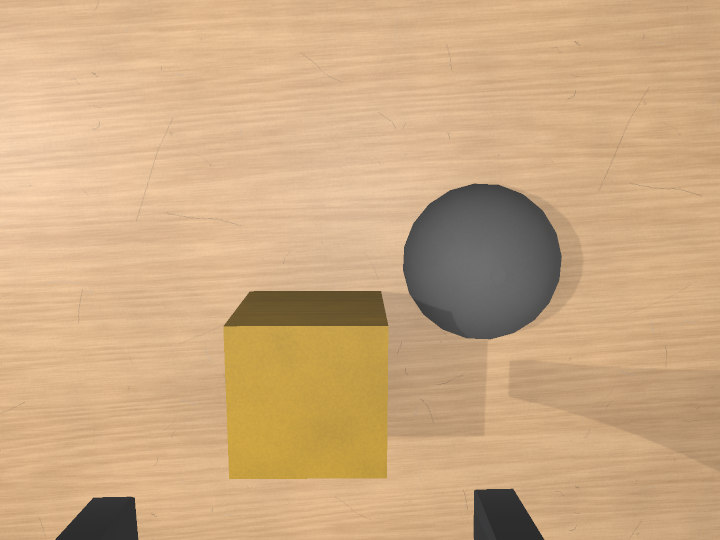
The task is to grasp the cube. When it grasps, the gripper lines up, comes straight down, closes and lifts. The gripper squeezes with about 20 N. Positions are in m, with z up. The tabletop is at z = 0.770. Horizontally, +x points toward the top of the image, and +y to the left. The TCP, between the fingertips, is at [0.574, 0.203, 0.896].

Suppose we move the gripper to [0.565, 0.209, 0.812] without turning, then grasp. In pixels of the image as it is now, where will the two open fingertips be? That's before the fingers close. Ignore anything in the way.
[205, 399] and [402, 395]

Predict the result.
It's held firmly, and lifts cleanly.

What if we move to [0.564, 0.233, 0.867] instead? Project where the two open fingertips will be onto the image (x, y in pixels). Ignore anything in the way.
[53, 489] and [321, 483]

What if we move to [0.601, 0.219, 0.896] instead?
[37, 382] and [390, 375]

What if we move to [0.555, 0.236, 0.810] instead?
[127, 424] and [320, 420]

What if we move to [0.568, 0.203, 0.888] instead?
[152, 528] and [465, 522]
